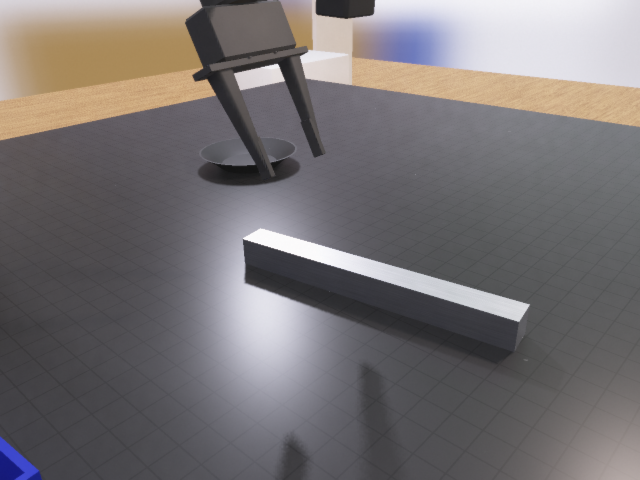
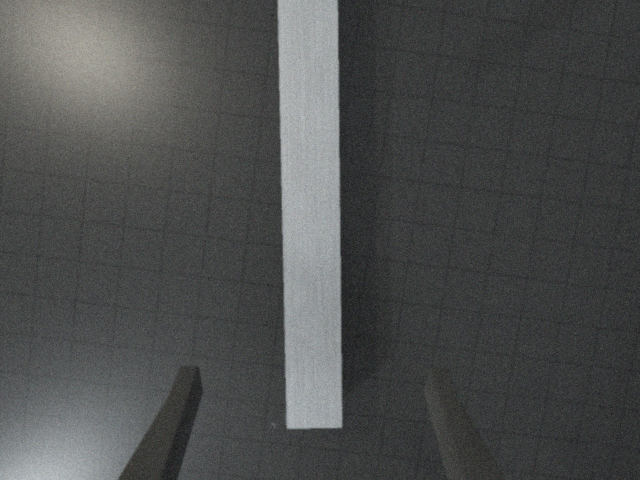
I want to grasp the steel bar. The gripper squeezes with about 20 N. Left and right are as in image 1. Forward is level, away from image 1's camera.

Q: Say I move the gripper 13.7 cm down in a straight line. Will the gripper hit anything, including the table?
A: Yes
